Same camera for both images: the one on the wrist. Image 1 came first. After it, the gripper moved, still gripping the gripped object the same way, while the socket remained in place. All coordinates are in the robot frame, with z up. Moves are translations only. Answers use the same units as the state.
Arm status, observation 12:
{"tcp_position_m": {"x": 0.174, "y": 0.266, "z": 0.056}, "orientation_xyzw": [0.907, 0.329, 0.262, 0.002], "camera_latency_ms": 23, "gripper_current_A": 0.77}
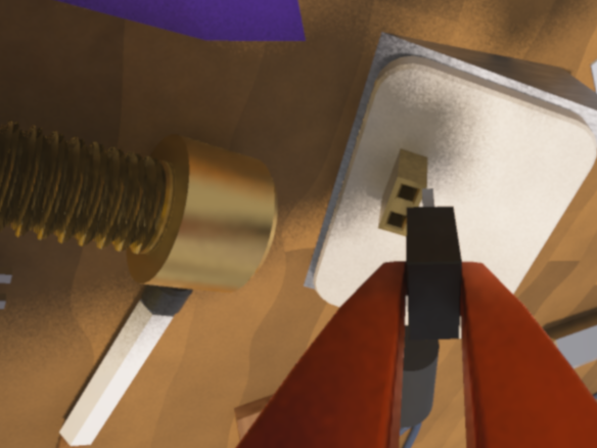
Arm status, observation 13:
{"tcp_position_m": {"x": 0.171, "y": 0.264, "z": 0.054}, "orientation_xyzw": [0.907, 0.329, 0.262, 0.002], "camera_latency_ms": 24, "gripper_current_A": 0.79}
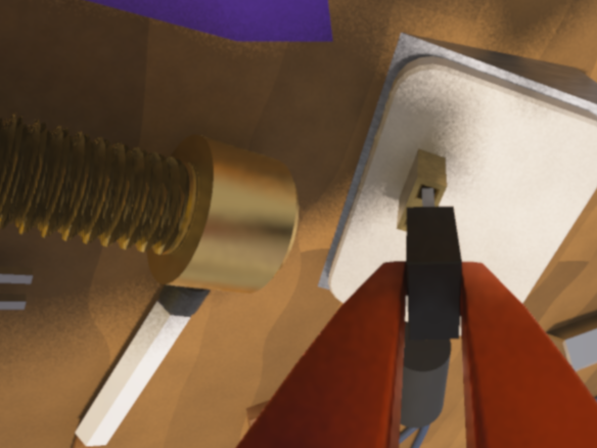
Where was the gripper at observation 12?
{"x": 0.174, "y": 0.266, "z": 0.056}
